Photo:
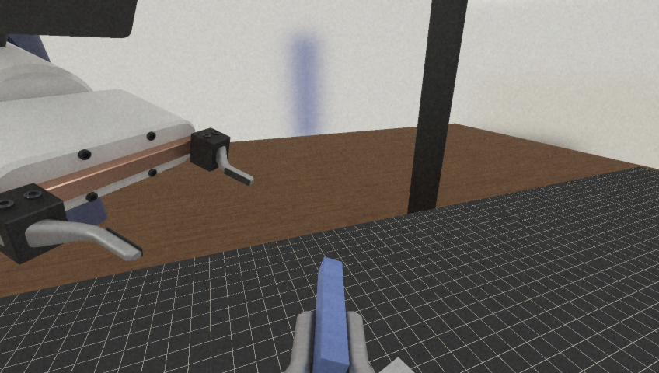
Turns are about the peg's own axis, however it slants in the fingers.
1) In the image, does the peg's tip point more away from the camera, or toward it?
away
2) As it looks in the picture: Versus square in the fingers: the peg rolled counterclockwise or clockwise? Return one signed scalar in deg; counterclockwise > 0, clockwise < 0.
-19
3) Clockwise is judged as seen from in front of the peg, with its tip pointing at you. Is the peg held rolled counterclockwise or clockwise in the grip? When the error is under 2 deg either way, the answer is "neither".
counterclockwise
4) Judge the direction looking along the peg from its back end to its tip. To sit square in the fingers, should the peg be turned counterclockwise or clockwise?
counterclockwise
